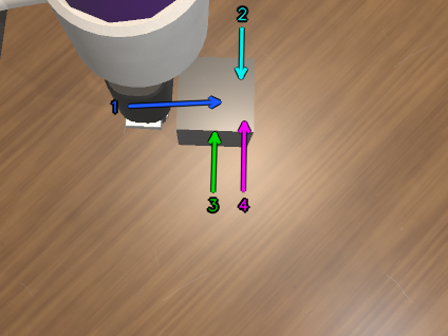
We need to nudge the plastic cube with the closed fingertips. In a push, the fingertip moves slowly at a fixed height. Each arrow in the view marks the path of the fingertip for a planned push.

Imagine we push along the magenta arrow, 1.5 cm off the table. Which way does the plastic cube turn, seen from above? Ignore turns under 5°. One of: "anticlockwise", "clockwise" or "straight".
anticlockwise

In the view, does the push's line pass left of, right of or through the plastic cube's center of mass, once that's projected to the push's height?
Right of it

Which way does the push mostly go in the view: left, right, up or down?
up

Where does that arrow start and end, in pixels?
From [243, 190] to [244, 122]
